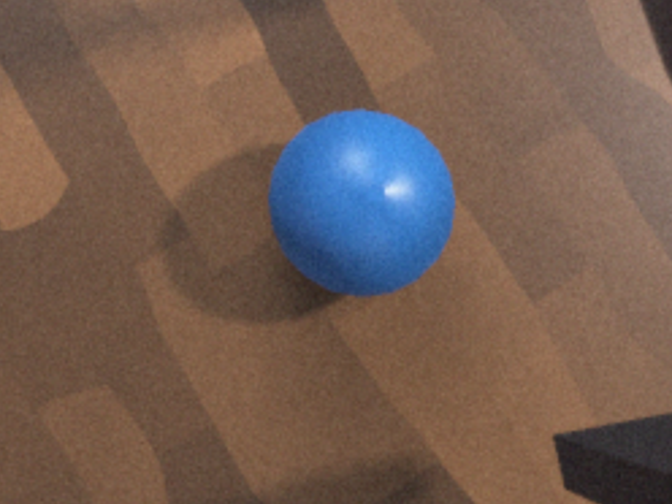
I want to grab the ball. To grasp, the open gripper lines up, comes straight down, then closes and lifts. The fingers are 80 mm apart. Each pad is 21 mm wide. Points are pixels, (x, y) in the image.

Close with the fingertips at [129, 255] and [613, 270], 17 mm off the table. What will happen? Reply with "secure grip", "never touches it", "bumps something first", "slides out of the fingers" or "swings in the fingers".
secure grip
